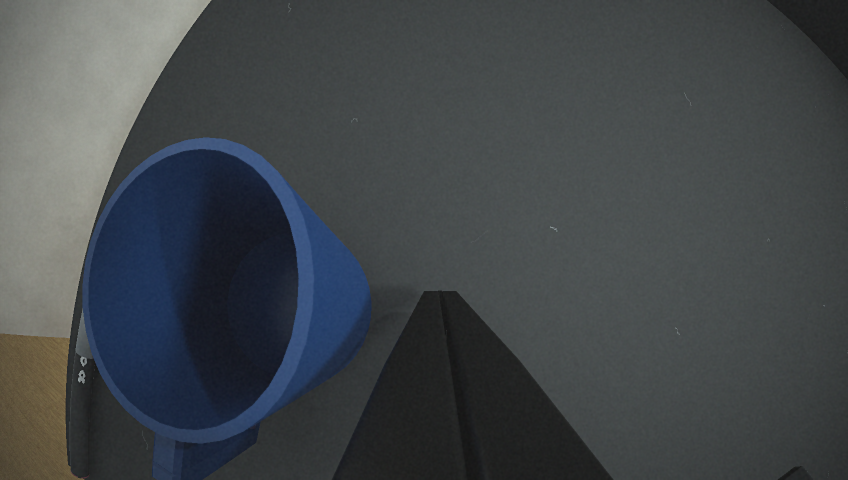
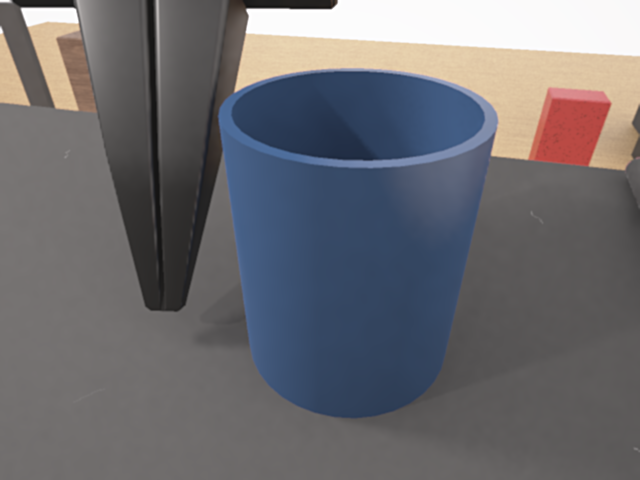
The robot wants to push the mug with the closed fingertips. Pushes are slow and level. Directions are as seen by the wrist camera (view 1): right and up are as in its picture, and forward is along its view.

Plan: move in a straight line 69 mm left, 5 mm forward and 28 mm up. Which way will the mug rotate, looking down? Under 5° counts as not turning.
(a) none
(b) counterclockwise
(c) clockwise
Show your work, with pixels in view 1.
The push goes from [439, 295] to [292, 232].
In view 1, it goes mostly left.
The center of mass is at [253, 315]. Projected to the push's height, it's at [278, 316].
The push's line passes above the center of mass.
Pushing left, above the center of mass, turns it counterclockwise.
Answer: b
